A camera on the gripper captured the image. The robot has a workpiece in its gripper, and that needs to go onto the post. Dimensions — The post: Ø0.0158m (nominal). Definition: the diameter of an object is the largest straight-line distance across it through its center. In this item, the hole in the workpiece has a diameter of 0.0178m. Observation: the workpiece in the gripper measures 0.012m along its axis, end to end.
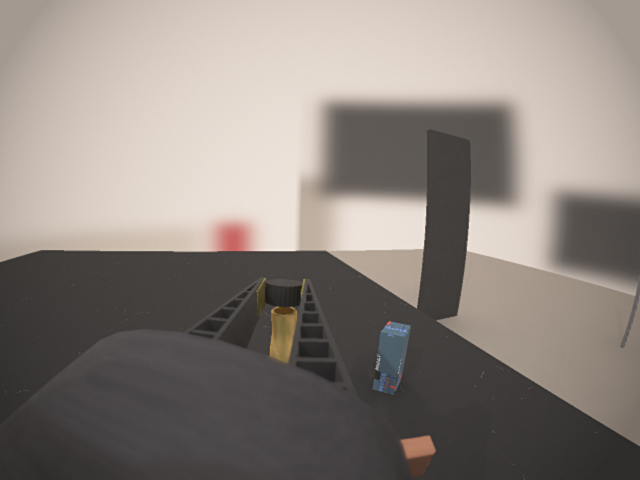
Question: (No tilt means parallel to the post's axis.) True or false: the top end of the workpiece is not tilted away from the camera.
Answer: False

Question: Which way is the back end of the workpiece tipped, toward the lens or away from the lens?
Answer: Away from the lens
